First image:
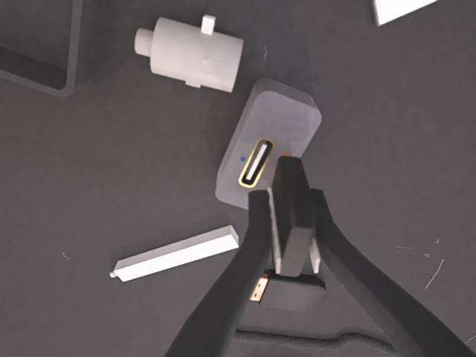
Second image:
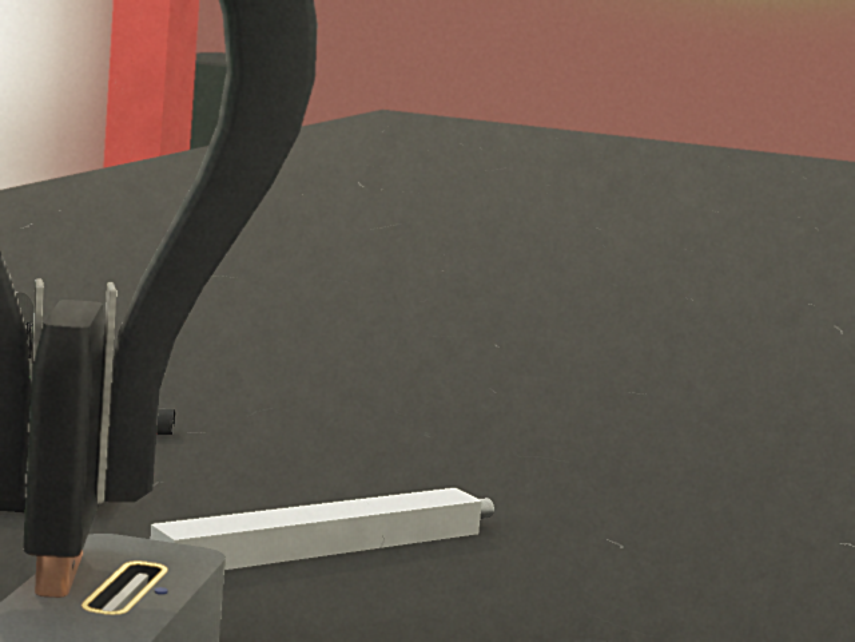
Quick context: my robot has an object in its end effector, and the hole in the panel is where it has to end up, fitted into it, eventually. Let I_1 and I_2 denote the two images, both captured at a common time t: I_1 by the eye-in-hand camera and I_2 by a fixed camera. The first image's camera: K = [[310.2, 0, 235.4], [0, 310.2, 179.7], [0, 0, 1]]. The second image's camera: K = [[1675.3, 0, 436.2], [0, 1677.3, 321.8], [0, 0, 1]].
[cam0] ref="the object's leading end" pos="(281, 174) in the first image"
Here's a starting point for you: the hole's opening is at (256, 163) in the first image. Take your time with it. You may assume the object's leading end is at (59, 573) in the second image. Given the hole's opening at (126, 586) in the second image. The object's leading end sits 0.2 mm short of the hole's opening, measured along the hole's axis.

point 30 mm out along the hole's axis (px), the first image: (259, 213)
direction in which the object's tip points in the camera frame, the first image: [0.02, -0.56, 0.83]
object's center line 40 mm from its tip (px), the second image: (73, 323)
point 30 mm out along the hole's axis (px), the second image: (138, 399)
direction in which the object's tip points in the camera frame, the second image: [-0.10, 0.98, 0.19]
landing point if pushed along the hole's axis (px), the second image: (59, 574)
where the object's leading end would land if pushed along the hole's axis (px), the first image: (281, 174)
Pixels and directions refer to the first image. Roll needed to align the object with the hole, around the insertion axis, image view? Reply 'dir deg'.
cw 14
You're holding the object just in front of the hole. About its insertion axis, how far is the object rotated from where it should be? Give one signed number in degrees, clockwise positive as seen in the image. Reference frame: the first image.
-14°
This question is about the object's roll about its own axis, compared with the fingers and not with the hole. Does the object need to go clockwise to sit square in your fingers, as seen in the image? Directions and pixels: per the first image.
No
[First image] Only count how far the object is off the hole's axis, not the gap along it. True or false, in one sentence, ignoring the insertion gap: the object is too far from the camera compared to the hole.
True, it is too far from the camera.
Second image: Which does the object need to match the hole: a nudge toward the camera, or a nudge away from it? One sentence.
It needs a nudge toward the camera.
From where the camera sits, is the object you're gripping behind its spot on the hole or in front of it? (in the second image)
Behind
